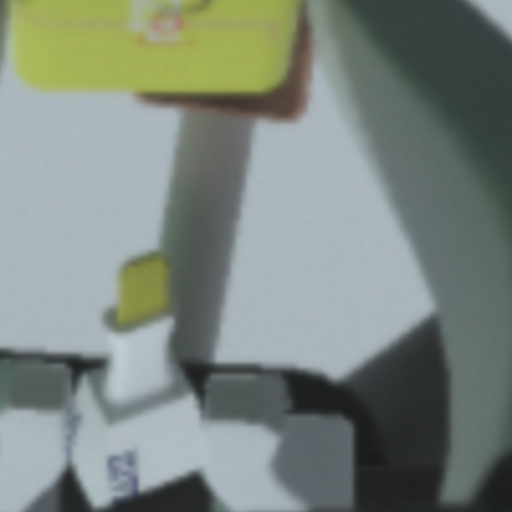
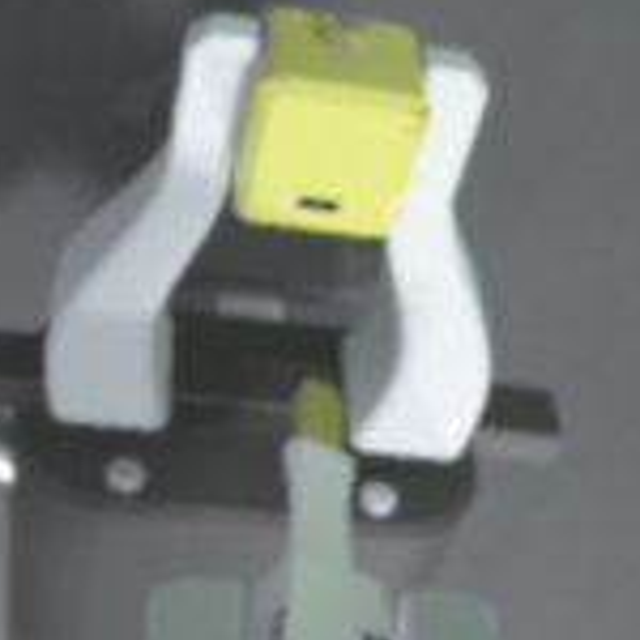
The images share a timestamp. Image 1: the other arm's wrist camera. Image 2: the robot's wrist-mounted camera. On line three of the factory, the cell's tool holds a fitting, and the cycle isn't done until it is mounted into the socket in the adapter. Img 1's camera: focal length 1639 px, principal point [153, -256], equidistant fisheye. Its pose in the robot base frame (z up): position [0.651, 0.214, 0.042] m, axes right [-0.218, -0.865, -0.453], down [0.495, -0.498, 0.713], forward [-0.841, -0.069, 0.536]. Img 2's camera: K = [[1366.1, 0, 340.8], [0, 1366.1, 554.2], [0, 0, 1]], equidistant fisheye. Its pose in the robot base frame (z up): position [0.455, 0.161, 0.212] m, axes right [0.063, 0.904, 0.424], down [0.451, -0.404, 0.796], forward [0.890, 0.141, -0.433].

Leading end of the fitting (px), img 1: [143, 258]
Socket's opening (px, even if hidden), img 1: [153, 53]
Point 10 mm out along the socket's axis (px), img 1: [144, 135]
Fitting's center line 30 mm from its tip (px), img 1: [137, 416]
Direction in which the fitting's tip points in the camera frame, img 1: [0.03, -0.76, -0.65]
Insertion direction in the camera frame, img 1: [0.07, -0.74, -0.66]
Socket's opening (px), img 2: [318, 204]
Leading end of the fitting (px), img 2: [319, 385]
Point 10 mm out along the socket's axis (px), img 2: [322, 263]
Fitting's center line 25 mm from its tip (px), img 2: [319, 603]
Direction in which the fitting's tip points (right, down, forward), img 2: [-0.01, -0.81, 0.59]
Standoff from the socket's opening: 28.2 mm
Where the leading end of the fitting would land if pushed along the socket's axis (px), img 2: [308, 203]
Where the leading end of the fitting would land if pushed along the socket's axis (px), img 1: [168, 53]
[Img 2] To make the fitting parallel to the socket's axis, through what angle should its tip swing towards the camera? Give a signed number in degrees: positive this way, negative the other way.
-1
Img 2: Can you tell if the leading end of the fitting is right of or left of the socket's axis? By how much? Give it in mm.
Left, 1.0 mm
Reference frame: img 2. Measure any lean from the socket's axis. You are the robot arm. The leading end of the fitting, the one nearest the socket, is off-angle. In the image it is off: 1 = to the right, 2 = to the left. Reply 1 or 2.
1
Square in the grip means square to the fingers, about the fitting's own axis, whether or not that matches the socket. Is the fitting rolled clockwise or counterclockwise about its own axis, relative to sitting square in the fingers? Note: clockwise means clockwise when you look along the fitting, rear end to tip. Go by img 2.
Clockwise
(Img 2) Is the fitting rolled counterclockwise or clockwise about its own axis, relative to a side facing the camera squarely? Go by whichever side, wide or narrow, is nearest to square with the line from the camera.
Clockwise
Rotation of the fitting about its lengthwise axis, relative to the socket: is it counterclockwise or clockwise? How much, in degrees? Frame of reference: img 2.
Clockwise, 21°
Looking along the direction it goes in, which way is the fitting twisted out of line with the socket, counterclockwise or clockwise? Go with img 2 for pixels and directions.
It's twisted 21° clockwise out of line.
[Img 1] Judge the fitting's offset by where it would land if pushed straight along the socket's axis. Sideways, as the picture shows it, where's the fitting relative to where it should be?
Too far right
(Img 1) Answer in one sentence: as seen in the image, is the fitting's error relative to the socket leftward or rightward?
Its error is rightward.
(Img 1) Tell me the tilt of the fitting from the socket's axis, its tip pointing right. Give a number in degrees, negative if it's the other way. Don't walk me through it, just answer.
-2
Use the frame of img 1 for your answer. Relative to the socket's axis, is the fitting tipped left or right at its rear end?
Right
